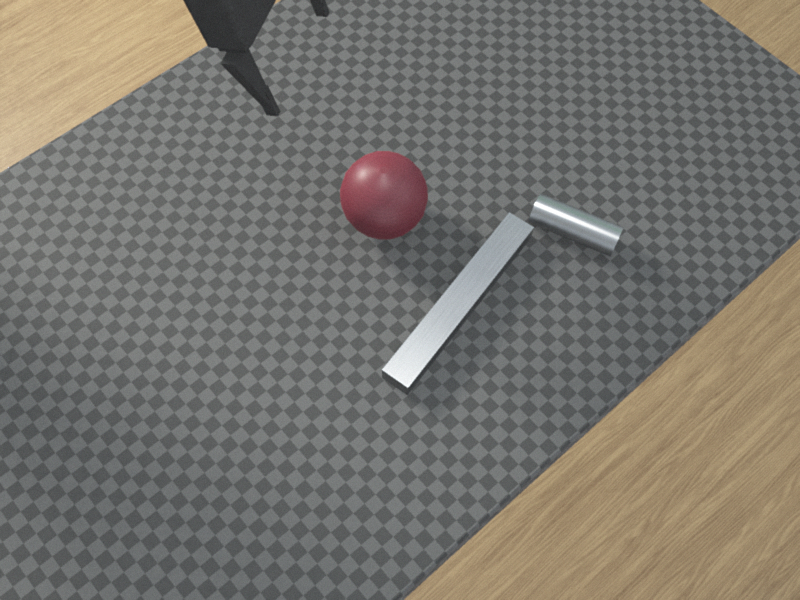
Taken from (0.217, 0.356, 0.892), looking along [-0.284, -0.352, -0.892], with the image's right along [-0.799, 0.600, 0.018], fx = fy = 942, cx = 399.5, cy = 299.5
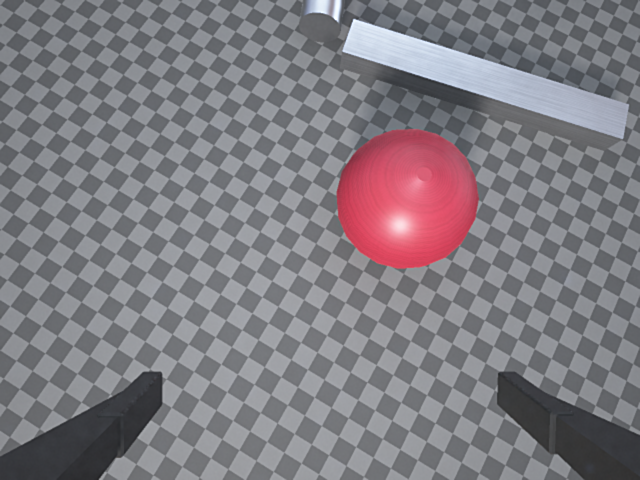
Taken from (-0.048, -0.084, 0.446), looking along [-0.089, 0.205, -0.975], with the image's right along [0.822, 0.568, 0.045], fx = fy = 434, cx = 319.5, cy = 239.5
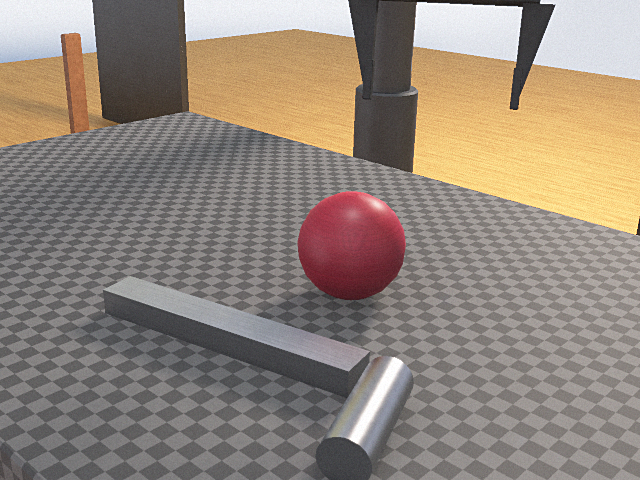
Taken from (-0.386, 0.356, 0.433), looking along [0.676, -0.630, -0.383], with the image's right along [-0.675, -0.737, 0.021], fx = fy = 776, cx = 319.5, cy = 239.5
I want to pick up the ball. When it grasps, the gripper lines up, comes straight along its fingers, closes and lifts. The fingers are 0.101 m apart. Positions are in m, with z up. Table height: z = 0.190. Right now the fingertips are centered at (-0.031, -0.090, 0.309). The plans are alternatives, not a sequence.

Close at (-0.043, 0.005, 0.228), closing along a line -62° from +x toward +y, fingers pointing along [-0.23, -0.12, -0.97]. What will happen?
It's held firmly, and lifts cleanly.

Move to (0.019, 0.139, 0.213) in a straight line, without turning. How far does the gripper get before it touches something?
About 0.126 m

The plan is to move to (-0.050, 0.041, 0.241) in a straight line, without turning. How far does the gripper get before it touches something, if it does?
All the way

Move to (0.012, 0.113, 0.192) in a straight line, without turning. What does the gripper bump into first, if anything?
The ball

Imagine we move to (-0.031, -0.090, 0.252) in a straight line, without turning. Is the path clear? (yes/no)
yes
